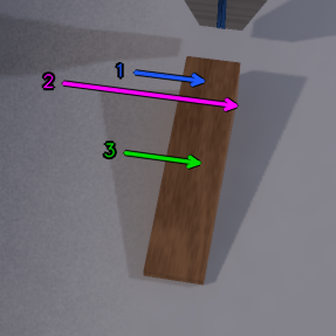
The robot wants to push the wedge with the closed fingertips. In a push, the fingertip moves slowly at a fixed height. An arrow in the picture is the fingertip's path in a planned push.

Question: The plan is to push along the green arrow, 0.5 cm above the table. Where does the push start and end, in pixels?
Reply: From (125, 152) to (198, 163)

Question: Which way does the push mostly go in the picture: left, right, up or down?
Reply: right

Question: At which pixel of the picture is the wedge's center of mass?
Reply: (199, 145)

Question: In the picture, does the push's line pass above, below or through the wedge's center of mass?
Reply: Below it

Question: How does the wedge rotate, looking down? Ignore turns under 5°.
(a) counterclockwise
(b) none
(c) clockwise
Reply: a
